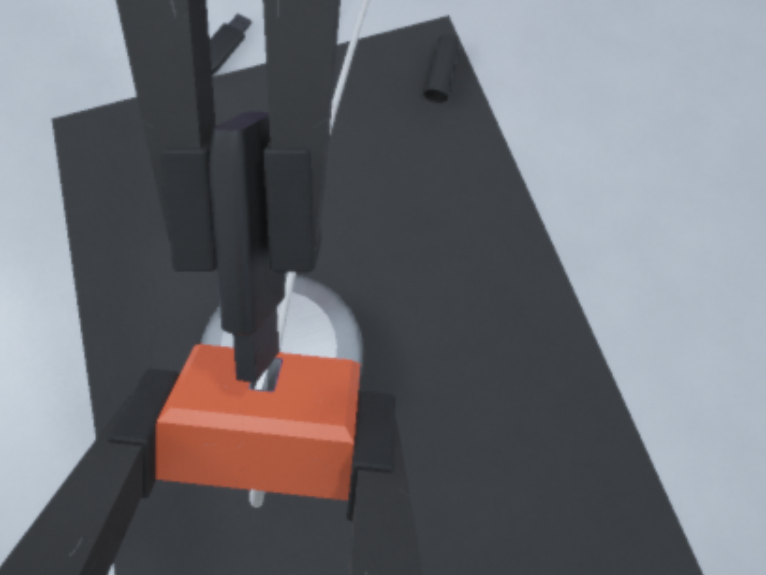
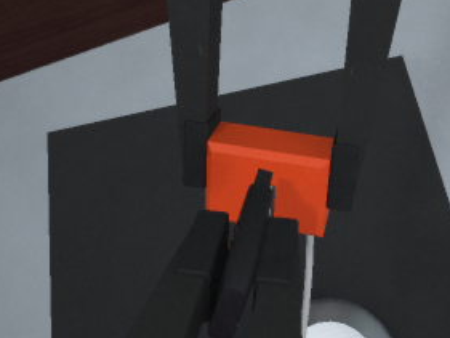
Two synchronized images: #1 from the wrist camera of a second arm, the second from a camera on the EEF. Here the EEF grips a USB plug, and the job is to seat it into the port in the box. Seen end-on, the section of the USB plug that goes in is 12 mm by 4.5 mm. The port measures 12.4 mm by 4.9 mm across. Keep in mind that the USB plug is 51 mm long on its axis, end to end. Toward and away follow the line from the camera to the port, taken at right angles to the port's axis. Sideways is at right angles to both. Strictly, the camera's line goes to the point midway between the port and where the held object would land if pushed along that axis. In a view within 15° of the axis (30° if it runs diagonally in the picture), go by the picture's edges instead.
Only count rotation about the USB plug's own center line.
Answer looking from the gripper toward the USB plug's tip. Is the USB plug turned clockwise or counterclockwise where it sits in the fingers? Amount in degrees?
Clockwise, 14 degrees
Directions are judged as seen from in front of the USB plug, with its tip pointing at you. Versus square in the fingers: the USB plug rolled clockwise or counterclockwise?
Counterclockwise
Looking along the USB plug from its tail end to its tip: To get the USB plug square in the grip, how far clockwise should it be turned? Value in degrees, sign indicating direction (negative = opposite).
-14
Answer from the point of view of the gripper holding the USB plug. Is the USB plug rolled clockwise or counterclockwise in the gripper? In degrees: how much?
Clockwise, 14 degrees
